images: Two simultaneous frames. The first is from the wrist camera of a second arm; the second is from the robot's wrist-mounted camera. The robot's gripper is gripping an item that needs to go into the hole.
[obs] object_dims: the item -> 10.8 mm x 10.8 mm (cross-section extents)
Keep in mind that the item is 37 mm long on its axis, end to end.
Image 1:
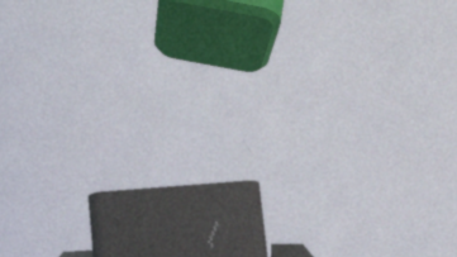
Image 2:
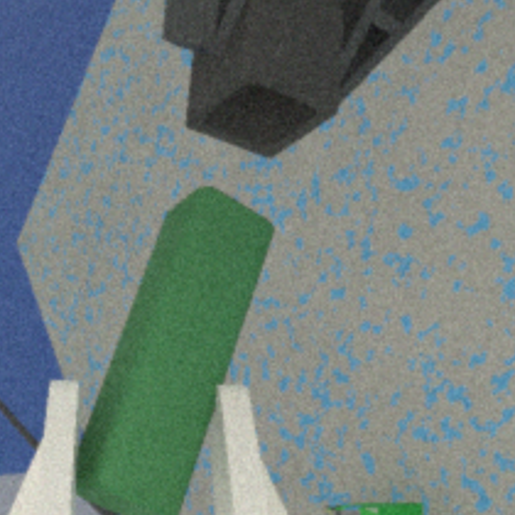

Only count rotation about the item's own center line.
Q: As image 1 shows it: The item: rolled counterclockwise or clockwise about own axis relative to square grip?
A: Counterclockwise

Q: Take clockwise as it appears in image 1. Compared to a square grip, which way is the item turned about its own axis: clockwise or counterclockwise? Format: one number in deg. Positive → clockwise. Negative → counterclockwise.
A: -23.9

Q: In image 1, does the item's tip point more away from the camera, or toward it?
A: Toward
